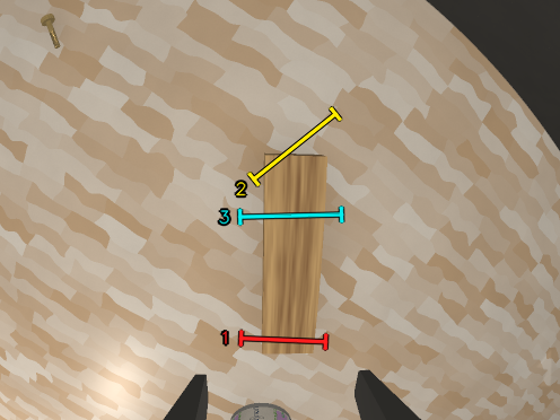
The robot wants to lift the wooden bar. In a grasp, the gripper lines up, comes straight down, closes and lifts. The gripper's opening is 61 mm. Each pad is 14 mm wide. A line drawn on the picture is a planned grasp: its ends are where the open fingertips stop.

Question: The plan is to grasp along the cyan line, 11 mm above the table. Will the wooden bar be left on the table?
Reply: No
